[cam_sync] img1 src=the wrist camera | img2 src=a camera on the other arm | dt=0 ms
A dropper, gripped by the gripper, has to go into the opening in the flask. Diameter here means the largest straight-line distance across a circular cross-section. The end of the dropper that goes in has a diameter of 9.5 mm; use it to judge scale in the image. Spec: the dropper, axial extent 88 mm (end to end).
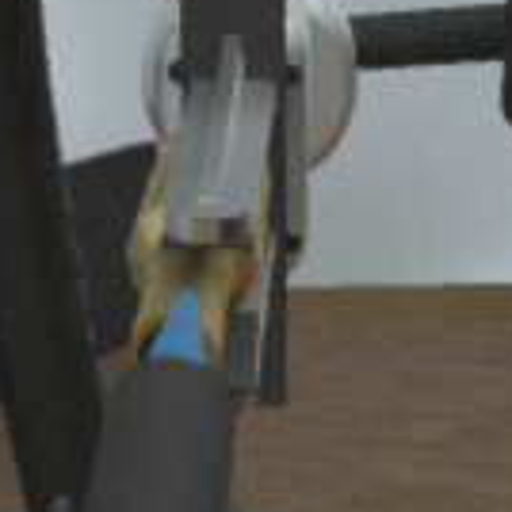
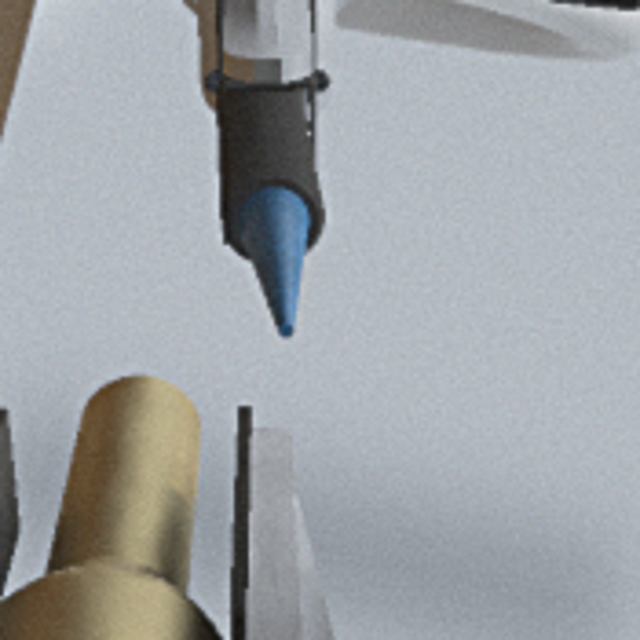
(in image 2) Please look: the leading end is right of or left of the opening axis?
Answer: Right
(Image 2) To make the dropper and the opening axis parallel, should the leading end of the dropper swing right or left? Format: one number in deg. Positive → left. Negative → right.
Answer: 3
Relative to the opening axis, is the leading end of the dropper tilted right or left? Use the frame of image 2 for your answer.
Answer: Right
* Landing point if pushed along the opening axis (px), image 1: [195, 252]
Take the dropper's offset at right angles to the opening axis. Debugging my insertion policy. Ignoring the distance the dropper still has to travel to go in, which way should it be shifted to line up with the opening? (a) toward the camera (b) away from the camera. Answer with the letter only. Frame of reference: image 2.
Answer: b
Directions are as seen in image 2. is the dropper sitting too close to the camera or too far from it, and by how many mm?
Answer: too close to the camera, 4.9 mm
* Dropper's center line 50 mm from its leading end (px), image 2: [268, 179]
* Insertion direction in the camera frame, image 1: [-0.02, -0.46, 0.89]
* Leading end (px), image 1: [186, 294]
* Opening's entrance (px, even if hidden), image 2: [140, 429]
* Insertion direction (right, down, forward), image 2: [0.01, 0.47, -0.89]
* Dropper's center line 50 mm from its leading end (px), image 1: [162, 479]
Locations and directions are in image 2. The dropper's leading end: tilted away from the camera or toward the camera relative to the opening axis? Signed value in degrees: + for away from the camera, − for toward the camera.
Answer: 1
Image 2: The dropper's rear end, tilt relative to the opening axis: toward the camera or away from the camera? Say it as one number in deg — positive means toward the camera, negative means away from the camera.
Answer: 1
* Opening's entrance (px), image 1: [173, 357]
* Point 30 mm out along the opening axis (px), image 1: [153, 446]
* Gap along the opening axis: 17.2 mm
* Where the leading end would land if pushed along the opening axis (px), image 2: [287, 398]
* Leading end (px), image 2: [286, 331]
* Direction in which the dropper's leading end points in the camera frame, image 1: [-0.04, -0.50, 0.87]
